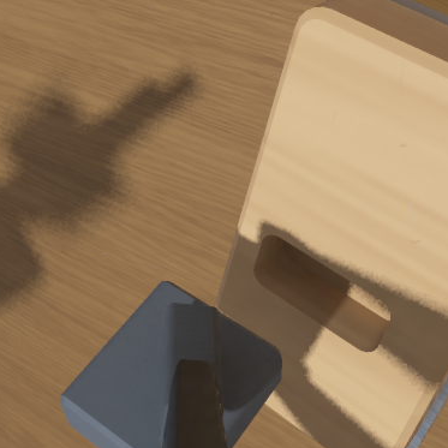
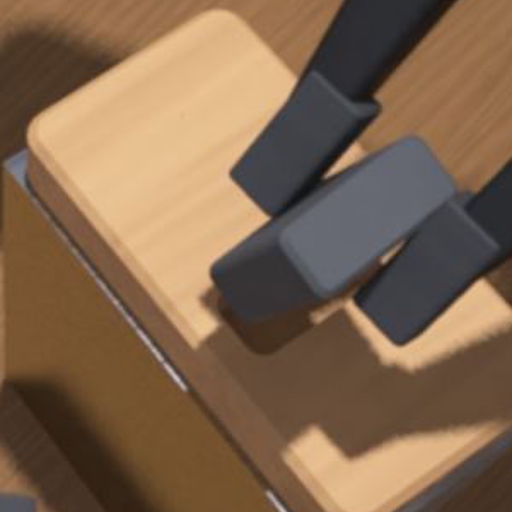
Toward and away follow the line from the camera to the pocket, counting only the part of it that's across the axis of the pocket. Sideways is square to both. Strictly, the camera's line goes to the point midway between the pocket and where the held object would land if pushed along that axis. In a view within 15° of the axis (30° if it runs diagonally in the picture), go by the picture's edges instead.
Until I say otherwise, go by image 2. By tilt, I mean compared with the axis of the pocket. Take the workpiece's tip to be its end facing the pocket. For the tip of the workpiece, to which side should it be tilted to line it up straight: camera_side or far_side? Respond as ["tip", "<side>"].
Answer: ["tip", "camera_side"]
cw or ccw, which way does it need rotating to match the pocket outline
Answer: cw
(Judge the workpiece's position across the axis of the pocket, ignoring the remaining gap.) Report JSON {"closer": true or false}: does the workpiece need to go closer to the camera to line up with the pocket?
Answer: {"closer": false}
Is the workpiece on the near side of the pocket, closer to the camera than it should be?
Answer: Yes
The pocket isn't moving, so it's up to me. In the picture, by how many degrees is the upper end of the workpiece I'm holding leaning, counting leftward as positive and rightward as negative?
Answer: -17.2°
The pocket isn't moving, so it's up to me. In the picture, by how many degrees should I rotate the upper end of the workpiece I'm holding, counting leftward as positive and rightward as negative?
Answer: 17.2°
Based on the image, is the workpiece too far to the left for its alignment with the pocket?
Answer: Yes
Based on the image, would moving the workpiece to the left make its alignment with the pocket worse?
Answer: Yes
